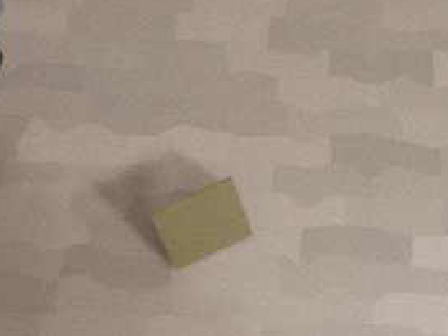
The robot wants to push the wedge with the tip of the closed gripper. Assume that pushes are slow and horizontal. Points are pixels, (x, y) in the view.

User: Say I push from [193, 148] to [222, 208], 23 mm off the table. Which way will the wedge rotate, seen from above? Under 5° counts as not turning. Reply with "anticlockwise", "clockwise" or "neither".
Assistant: clockwise
